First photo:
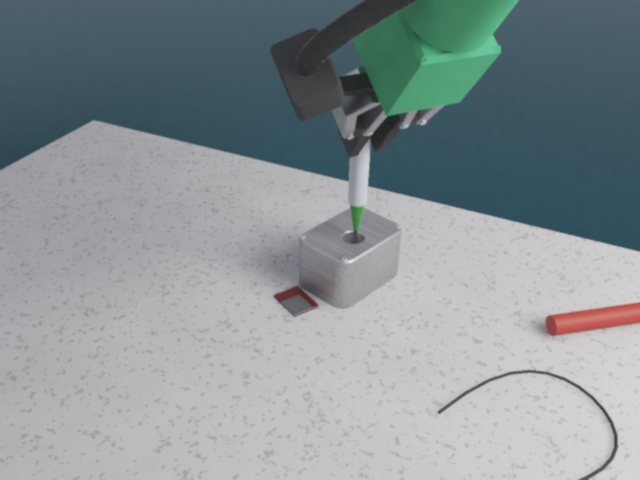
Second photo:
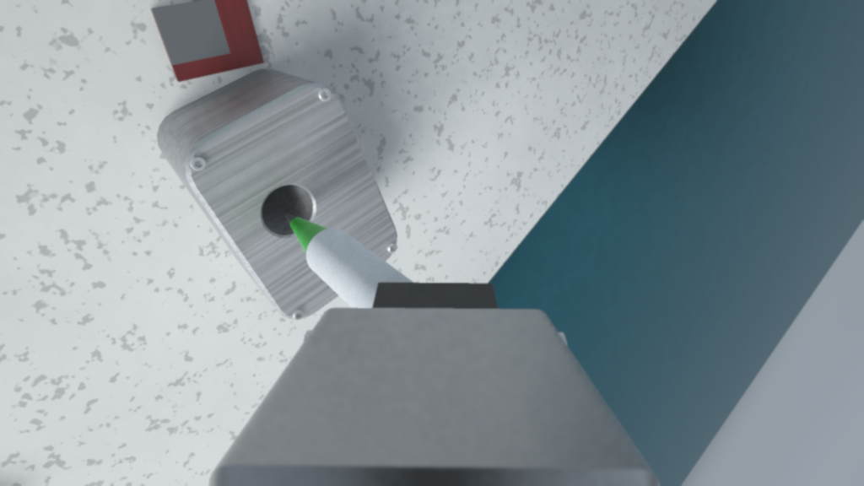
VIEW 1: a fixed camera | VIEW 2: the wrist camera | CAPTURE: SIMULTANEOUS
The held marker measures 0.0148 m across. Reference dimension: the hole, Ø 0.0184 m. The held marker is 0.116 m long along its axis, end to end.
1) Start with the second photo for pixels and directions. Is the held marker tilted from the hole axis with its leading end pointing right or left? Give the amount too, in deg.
0 deg
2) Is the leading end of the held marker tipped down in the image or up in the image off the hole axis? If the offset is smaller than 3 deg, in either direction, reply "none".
none
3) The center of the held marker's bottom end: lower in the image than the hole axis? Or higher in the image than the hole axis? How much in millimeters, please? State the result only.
1 mm lower
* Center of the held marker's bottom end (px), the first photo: [355, 237]
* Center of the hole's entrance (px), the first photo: [353, 237]
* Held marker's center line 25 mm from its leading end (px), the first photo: [356, 210]
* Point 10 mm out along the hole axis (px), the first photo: [353, 226]
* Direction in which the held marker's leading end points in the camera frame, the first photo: [-0.02, 0.84, 0.54]
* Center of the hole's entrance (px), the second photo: [289, 211]
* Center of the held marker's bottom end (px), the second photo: [287, 215]
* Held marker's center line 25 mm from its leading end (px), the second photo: [318, 241]
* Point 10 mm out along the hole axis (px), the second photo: [300, 220]
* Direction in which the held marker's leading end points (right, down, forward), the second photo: [-0.59, -0.36, 0.73]
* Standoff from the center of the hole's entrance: 0 mm
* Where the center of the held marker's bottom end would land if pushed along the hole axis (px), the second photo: [287, 215]
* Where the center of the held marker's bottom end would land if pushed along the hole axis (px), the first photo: [355, 237]
